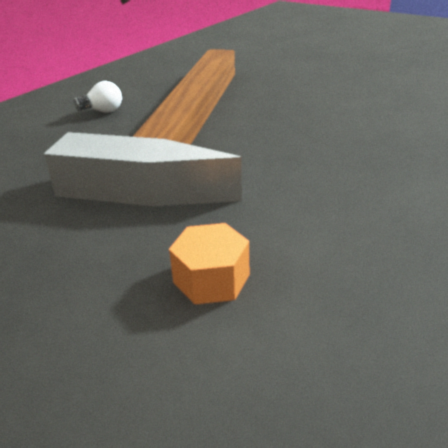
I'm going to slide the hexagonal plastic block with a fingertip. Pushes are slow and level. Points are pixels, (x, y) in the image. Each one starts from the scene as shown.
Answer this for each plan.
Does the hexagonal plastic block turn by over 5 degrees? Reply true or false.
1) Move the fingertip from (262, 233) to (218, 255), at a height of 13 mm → false
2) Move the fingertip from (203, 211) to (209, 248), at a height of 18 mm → false
